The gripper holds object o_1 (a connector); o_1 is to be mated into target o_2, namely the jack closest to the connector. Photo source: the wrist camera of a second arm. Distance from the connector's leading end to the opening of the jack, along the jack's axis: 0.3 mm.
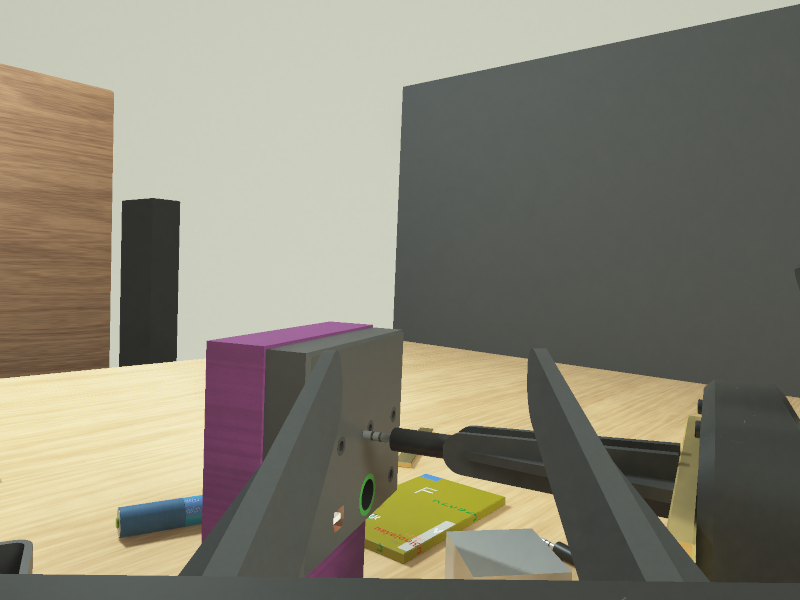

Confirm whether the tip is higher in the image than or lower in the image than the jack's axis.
lower
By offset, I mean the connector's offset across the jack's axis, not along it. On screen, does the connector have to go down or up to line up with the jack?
Up
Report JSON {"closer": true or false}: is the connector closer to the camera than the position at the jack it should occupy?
{"closer": true}
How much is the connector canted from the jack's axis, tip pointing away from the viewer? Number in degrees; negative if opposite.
7.5
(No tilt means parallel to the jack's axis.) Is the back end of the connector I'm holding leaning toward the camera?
Yes.
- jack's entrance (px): (370, 428)
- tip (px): (363, 434)
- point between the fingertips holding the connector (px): (450, 447)
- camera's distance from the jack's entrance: 25.6 cm
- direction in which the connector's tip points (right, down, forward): [-0.89, -0.02, 0.46]
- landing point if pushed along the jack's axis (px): (362, 434)
